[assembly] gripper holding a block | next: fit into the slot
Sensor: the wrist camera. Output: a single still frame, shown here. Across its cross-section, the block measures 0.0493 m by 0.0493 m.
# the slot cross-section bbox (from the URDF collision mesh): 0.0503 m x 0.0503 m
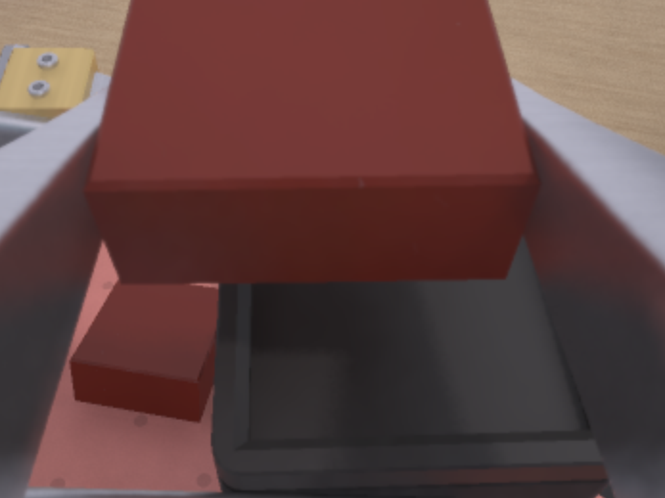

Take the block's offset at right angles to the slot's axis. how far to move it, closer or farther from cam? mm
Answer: closer, 7.3 mm
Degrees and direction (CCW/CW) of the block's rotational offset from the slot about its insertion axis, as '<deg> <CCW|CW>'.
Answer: 2 CW
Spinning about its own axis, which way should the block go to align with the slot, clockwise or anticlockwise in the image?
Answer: It should go anticlockwise.
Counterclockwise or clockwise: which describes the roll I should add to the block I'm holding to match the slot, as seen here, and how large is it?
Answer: Counterclockwise, 2°.
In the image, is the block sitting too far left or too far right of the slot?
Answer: Left
